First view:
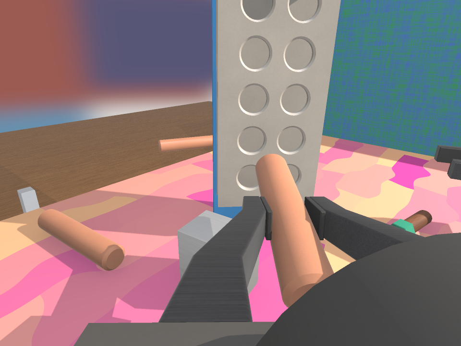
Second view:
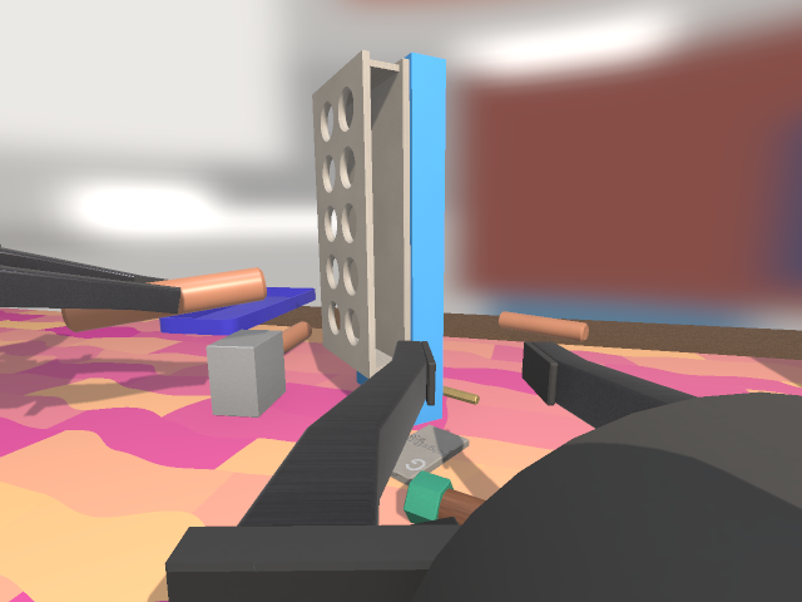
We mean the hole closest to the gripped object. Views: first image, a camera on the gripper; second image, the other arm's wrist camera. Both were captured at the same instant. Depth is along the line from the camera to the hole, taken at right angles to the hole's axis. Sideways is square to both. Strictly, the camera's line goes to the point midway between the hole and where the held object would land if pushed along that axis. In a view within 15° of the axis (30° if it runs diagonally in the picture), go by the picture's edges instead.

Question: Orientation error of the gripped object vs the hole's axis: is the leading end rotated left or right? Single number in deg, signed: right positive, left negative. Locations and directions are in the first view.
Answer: 6
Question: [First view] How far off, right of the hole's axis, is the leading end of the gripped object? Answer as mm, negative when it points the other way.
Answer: 2.2
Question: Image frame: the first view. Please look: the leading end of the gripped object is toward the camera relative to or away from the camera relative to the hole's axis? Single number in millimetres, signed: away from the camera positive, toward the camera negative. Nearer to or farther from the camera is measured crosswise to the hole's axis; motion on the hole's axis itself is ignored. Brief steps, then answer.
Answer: The first view: leading end at (270, 166), hole at (252, 140)
The second view: leading end at (264, 283), hole at (332, 271)
Let g be the gap along the axis, d the offset away from the first view's camera, and s the offset to the right in the first view
s ≈ 2.2 mm
In the first view it looks 18.7 mm out along the axis: 0.32 g + 0.95 d - 0.02 s = 18.7
In the second view it looks 38.4 mm out along the axis: 0.94 g - 0.14 d - 0.31 s = 38.4
Solving: g = 42.4 mm, d = 5.5 mm
=> 5.5
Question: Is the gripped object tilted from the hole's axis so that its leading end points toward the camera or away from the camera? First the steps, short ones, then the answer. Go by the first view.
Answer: Leading end at (270, 166)
50 mm back along its center line: (286, 218)
If it were straight, that would be at (295, 208)
The difference has a component of 5.0 px away from the camera
At about 1.93 px/mm, that's 5.0 / 1.93 = 2.6 mm
Its tail end leans asin(2.6 / 50) = 3° that way, so its leading end points toward the camera
=> toward
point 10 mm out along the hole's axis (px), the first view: (254, 145)
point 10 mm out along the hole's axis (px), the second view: (316, 272)
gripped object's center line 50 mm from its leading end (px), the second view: (164, 298)
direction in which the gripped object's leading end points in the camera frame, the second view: [0.90, -0.18, 0.39]
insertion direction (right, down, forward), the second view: [0.88, -0.10, 0.47]
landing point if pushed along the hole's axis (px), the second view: (335, 278)
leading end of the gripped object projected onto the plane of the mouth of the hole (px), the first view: (258, 145)
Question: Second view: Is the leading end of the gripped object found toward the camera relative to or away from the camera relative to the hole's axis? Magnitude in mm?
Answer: toward, 4.2 mm
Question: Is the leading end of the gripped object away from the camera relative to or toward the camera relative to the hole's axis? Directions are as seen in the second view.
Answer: toward
